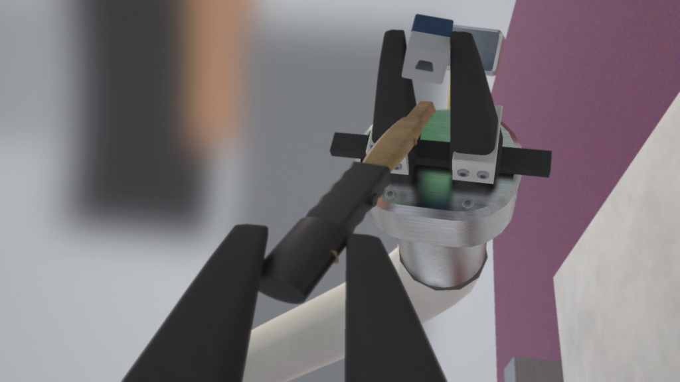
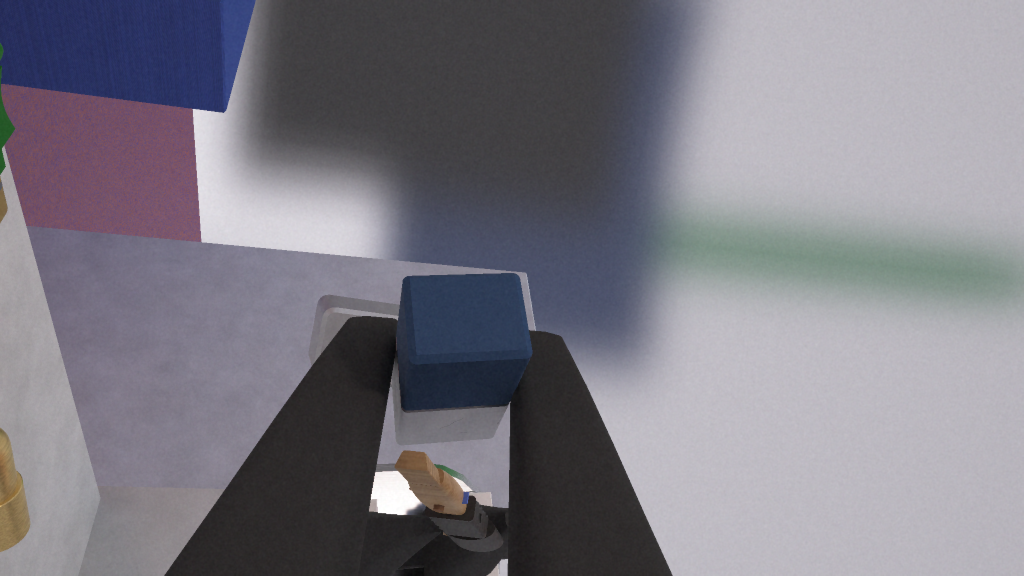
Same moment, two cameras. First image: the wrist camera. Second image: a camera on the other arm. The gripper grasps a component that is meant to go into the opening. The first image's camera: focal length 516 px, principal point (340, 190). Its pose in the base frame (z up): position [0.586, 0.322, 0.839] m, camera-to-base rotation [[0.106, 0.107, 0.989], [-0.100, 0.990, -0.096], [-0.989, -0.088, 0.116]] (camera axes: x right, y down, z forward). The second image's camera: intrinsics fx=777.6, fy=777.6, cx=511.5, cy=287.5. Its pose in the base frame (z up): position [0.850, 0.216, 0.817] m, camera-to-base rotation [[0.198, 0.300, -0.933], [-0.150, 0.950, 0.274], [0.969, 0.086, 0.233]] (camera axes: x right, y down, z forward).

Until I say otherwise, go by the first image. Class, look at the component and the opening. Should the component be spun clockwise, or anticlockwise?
clockwise
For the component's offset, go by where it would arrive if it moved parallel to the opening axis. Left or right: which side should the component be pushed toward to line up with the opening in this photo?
left
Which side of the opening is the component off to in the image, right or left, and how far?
Right, 3 mm
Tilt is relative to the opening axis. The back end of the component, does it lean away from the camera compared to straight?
No
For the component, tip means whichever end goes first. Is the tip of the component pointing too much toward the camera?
No
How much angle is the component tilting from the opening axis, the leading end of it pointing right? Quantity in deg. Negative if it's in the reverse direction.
16.2
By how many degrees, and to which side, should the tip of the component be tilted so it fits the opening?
16.2° to the left
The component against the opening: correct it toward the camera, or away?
toward the camera
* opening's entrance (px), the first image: (424, 66)
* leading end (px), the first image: (426, 105)
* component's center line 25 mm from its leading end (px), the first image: (392, 147)
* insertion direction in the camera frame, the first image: [0.21, -0.65, 0.73]
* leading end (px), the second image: (412, 460)
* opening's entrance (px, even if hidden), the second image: (442, 404)
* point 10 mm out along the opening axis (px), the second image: (435, 429)
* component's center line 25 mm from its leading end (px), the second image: (439, 493)
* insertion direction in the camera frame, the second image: [0.18, -0.50, -0.85]
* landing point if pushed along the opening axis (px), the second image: (423, 409)
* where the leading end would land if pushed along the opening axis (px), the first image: (432, 69)
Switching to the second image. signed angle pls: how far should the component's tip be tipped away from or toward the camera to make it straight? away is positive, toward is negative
+6.8°
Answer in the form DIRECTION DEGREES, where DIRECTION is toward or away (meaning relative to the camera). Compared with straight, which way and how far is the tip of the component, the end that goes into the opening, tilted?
toward 6.8
